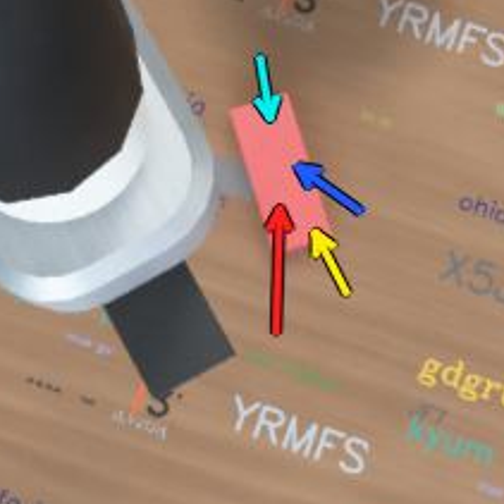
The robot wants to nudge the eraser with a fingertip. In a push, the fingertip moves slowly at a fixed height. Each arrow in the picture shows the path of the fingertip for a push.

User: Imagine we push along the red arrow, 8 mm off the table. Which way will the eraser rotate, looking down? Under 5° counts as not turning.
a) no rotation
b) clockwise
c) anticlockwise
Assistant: a
